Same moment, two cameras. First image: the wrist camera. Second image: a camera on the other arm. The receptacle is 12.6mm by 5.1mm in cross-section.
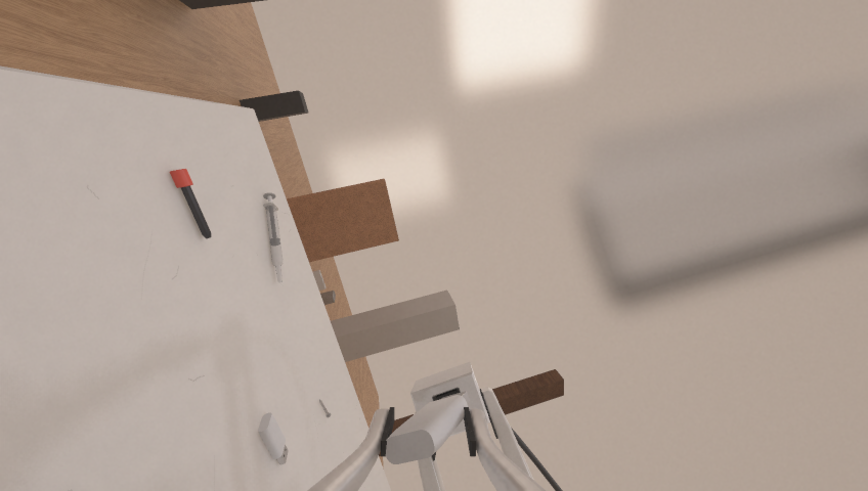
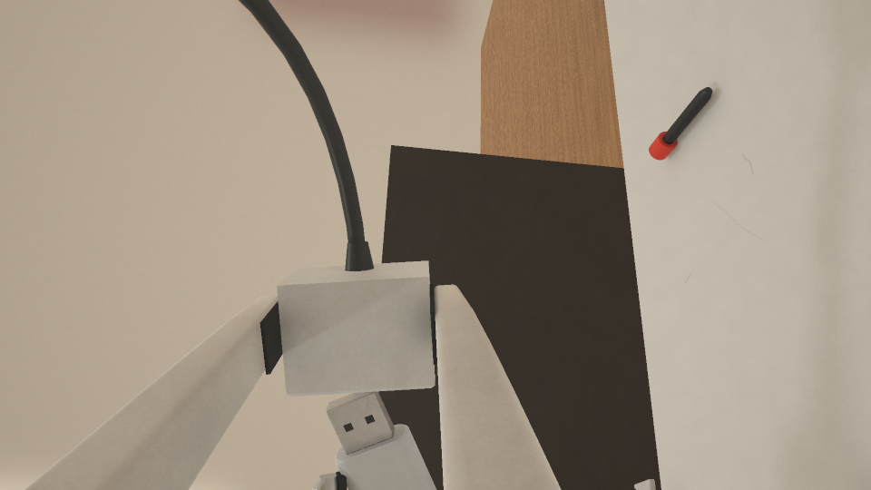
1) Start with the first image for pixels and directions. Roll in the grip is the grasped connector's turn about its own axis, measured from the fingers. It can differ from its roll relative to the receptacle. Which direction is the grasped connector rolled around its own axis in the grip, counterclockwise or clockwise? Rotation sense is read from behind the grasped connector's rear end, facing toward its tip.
counterclockwise
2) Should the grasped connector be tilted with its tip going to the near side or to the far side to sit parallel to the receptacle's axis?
far side
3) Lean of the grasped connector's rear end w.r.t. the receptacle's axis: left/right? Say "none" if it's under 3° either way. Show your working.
Tip at (456, 399)
30 mm back along its center line: (428, 427)
If it were straight, that would be at (457, 427)
The difference has a component of 29.0 px left
At about 2.92 px/mm, that's 29.0 / 2.92 = 9.9 mm
Its rear end leans asin(9.9 / 30) = 19° that way, so its tip points right
Answer: left
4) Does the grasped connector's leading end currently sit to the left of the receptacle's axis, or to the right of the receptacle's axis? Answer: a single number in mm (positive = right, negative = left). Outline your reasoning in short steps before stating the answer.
Tip at (456, 399), receptacle at (447, 397)
Gap along the axis ≈ 6.3 mm
Pushed straight in, it lands at (456, 394)
Its miss has a component of 8.9 px right
Scale that way ≈ 2.21 px/mm
Offset = 8.9 / 2.21 = 4.0 mm
Answer: 4.0
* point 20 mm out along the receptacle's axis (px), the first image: (446, 414)
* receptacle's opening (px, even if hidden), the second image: (366, 369)
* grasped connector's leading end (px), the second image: (350, 397)
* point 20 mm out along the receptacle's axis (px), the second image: (373, 453)
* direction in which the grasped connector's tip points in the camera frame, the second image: [-0.37, -0.91, -0.20]
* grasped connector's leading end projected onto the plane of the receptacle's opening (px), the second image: (348, 370)
